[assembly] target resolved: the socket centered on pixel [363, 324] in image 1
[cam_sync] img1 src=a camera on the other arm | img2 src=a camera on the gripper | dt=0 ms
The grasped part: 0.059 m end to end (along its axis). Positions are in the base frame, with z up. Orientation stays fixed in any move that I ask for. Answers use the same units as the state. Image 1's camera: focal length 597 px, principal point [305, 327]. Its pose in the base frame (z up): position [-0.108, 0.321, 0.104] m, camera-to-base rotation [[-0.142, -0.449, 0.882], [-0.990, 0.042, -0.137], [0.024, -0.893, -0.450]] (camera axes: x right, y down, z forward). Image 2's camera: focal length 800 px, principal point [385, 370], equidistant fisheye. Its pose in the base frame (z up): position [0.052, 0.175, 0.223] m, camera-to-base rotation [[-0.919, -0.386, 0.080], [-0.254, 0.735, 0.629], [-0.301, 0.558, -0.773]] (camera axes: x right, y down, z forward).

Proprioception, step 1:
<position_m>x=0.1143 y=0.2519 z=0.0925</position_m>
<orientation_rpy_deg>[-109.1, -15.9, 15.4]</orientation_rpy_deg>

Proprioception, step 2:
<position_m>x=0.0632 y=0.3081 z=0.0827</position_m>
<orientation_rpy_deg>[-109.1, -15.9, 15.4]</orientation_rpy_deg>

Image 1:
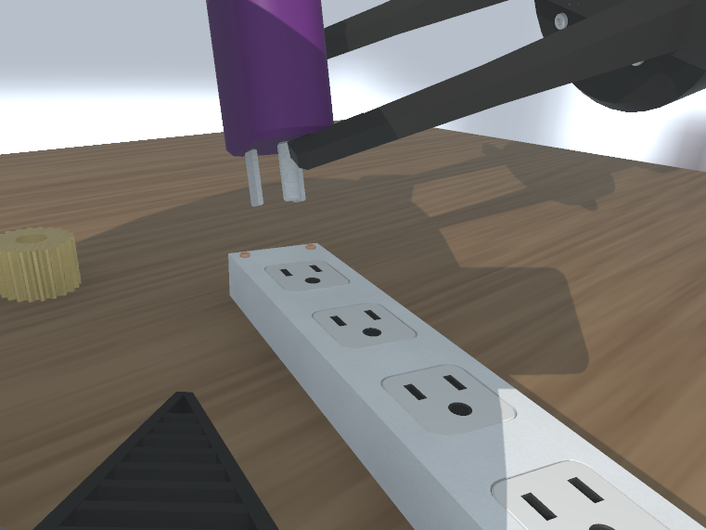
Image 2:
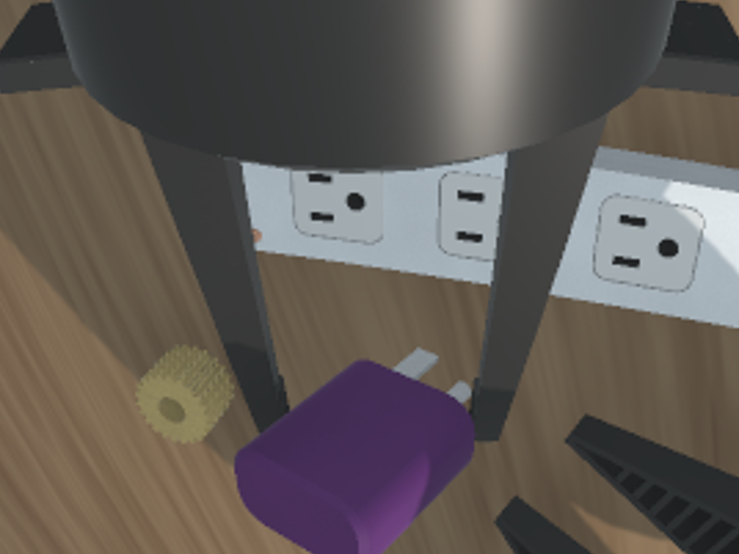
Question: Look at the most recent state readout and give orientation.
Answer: [-109.1, -15.9, 15.4]
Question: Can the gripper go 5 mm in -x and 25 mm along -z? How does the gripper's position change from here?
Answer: x=-0.0050 y=0.0000 z=-0.0250
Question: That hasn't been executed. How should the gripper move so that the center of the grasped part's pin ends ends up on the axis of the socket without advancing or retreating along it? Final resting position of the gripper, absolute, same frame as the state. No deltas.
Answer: x=0.0695 y=0.2817 z=0.0827
